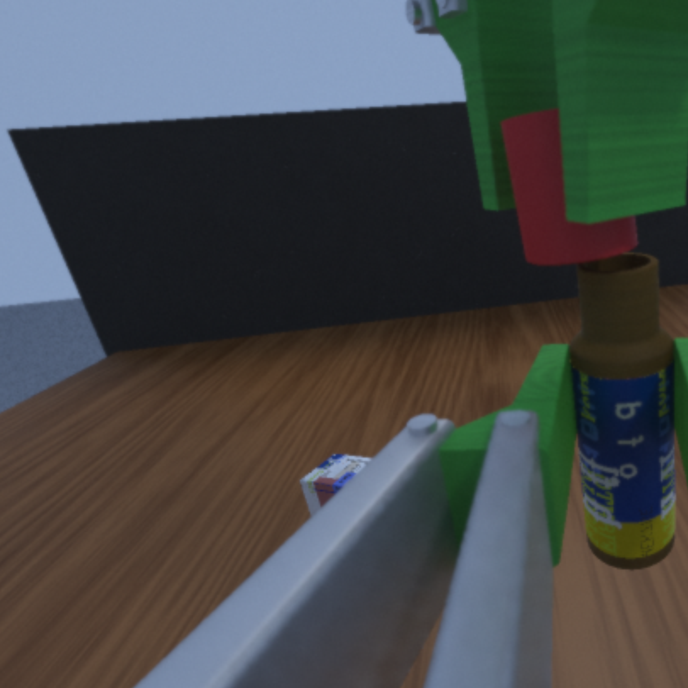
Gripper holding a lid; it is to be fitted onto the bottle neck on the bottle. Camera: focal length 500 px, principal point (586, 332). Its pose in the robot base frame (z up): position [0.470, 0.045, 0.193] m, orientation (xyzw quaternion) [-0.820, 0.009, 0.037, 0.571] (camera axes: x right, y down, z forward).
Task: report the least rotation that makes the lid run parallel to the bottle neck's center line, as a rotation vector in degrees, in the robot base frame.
[3, 4, 0]
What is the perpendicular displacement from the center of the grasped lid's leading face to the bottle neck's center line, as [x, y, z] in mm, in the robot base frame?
[7.2, 5.2, 0.1]
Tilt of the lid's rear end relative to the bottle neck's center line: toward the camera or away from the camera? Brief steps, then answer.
If it were straight, the lid would be seen about 77° from end-on
It's seen about 80° from end-on
Its rear end leans 80 - 77 = 3° away from the camera, so its leading end points toward the camera
Answer: Away
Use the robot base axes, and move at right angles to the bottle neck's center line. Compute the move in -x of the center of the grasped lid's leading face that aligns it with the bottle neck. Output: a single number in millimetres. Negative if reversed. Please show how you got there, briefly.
Move right ≈ 7.3 mm, along [1.00, 0.01, 0.00]
Move away from the camera ≈ 5.1 mm, along [-0.01, 1.00, 0.03]
x: 7.3 × 1.0 + 5.1 × -0.01 = 7.2 mm
Answer: -7.2
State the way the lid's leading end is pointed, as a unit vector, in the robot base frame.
[0.07, -0.02, -1.00]
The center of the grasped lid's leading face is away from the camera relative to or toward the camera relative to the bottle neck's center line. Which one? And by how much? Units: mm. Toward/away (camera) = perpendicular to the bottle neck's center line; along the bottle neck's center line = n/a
Toward, 5.1 mm
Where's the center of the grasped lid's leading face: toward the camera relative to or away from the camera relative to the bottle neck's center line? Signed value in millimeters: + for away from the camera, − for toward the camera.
-5.1
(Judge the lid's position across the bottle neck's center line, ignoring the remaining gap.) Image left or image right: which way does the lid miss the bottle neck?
Image left
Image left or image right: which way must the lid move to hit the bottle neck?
Image right
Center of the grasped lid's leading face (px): (581, 251)
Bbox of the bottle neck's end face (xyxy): [576, 252, 658, 273]
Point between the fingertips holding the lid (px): (578, 206)
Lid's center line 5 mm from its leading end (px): (578, 227)
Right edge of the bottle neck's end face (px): (658, 259)
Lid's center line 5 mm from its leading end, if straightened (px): (580, 227)
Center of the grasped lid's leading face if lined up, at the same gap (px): (616, 244)
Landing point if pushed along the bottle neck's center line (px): (583, 270)
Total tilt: 5 degrees
